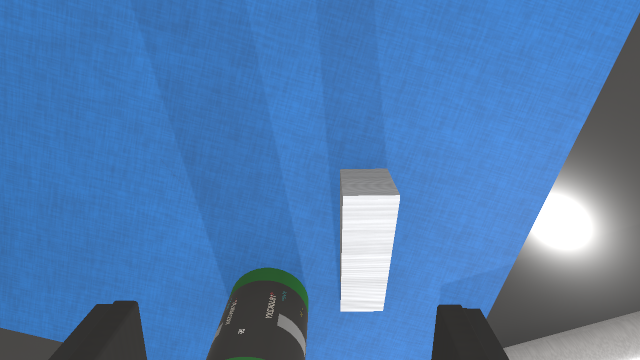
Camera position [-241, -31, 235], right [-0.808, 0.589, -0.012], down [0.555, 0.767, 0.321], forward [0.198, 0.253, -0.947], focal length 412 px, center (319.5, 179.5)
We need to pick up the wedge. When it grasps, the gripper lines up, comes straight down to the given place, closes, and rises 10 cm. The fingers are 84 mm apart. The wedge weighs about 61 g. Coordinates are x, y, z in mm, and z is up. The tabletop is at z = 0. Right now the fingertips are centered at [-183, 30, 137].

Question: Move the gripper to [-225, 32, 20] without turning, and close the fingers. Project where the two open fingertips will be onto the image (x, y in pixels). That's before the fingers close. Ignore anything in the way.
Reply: [292, 157] and [447, 158]

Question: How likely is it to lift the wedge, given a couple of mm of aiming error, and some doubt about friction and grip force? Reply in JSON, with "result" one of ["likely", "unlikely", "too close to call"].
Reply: {"result": "too close to call"}
